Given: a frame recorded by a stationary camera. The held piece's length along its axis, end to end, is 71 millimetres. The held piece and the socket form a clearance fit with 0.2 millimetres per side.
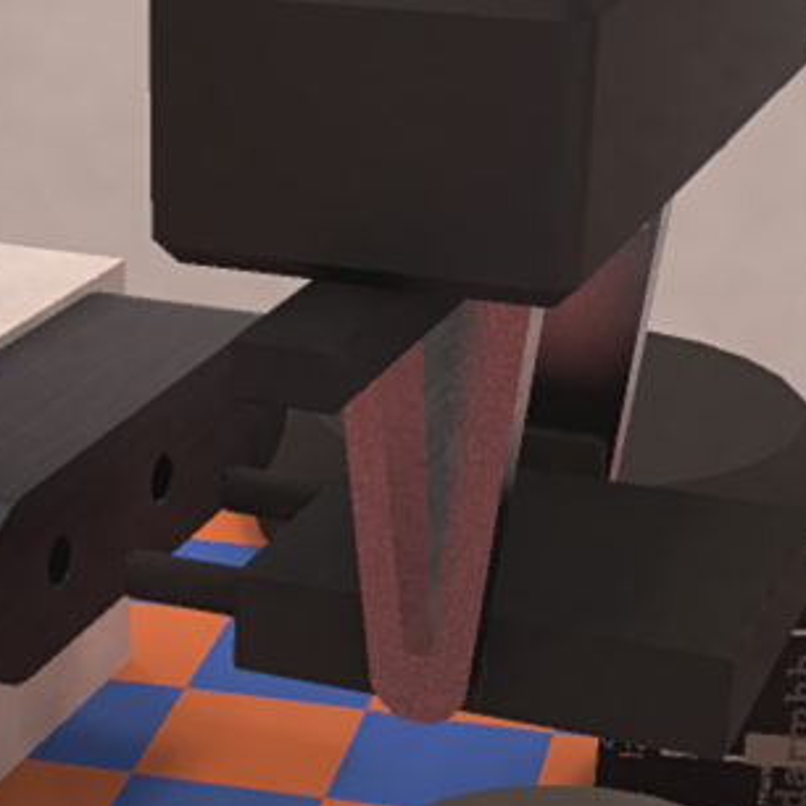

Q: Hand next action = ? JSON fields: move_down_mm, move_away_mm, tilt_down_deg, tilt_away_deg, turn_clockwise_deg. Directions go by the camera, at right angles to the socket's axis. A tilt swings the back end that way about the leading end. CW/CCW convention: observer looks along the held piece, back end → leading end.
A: {"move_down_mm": 0.0, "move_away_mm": 0.0, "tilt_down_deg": 0, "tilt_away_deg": 0, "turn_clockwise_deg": 0}
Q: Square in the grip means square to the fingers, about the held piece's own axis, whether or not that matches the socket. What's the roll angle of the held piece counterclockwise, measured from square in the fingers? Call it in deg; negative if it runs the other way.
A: 0
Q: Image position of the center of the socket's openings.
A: (113, 517)
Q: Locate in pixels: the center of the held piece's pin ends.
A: (180, 529)
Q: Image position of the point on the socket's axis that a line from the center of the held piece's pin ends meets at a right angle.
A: (180, 529)
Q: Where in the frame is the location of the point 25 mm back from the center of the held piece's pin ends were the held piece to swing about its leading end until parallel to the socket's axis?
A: (377, 562)
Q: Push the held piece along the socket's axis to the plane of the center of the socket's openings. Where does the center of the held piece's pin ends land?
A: (113, 517)
